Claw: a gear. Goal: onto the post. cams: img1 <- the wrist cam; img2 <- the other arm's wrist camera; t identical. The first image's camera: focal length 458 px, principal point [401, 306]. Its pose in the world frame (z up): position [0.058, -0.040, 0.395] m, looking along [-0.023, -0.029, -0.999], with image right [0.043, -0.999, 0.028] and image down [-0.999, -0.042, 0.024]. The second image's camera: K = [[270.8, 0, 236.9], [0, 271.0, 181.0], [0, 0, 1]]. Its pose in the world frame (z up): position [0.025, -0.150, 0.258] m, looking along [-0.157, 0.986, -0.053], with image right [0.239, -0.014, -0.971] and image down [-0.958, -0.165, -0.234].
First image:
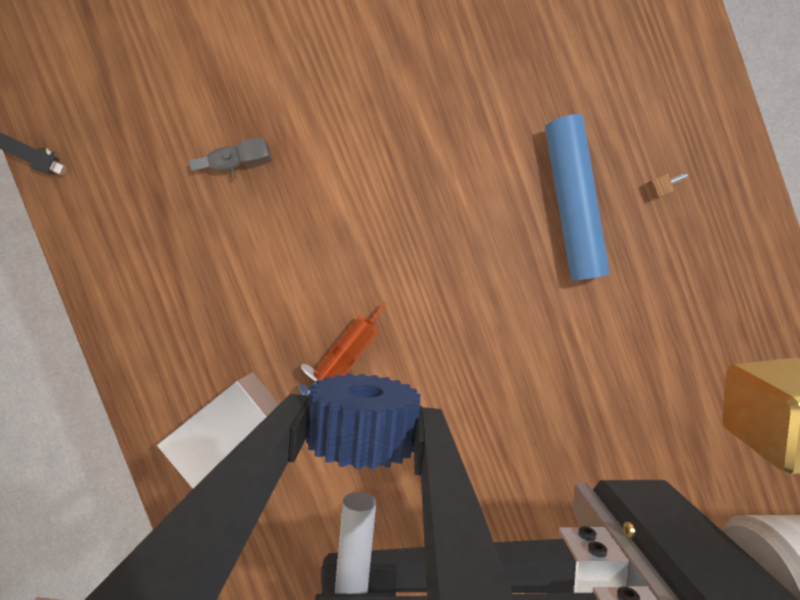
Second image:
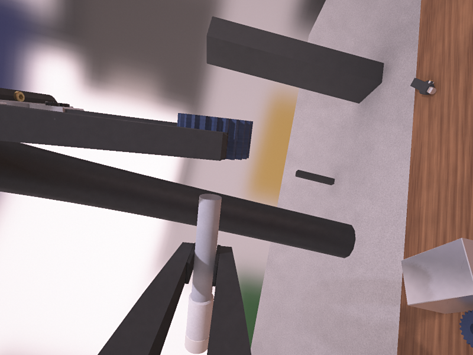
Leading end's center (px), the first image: [361, 441]
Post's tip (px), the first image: [359, 501]
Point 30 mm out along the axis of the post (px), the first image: [368, 404]
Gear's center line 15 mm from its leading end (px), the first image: [365, 391]
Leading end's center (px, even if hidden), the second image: [212, 153]
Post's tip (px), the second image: [210, 196]
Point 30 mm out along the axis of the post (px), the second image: [217, 127]
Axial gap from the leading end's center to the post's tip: 18.9 mm
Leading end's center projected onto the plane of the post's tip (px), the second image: [208, 196]
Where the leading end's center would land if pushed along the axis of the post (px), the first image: [355, 502]

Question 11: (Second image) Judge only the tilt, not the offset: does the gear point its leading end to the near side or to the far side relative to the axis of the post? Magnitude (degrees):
0°

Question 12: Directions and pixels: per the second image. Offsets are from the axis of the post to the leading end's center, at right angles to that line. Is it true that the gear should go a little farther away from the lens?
No

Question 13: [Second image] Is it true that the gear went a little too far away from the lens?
Yes

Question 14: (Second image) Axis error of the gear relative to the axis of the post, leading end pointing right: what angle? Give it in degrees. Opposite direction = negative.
0

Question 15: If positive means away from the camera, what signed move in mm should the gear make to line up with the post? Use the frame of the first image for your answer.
+0.8 mm

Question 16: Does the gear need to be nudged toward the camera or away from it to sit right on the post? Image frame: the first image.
Away from it
